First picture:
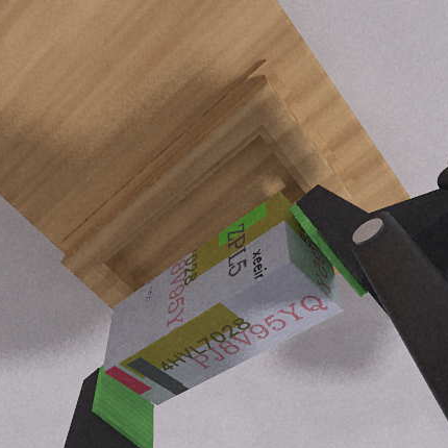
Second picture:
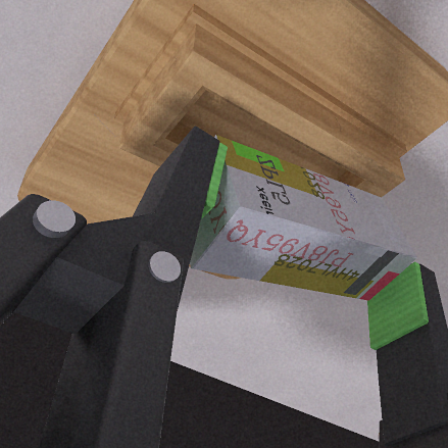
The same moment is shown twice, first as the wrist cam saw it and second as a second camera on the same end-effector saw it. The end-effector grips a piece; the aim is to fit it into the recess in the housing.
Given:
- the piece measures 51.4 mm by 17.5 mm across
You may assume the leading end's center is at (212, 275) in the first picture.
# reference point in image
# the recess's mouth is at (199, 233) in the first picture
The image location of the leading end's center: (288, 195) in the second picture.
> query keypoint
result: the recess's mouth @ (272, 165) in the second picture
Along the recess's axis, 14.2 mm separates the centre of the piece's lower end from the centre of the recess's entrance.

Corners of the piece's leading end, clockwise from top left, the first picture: (113, 305), (279, 190), (327, 240), (162, 339)
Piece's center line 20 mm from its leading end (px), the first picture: (212, 341)
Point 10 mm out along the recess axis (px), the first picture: (198, 251)
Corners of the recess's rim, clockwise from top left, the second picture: (205, 95), (365, 185), (321, 218), (164, 143)
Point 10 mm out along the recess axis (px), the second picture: (273, 194)
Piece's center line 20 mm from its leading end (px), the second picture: (315, 258)
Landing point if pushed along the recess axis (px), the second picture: (285, 153)
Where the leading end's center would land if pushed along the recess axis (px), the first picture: (213, 248)
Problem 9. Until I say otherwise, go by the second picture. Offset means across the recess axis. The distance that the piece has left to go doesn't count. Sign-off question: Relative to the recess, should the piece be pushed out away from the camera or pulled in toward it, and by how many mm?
Out away from the camera, 4.2 mm
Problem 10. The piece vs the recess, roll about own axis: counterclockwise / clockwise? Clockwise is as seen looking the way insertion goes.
Counterclockwise
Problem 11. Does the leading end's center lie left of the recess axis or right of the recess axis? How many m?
Right, 0.0036 m
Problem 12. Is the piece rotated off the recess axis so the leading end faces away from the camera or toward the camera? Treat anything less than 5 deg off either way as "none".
none
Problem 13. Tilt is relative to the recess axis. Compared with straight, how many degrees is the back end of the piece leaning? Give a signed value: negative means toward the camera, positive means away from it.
-3°
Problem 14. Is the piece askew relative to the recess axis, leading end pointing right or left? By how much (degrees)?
Left, 14 deg
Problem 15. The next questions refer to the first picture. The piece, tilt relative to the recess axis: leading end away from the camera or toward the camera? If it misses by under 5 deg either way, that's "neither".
Toward
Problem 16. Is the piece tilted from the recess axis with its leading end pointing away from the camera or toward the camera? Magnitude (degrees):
Toward, 14 deg
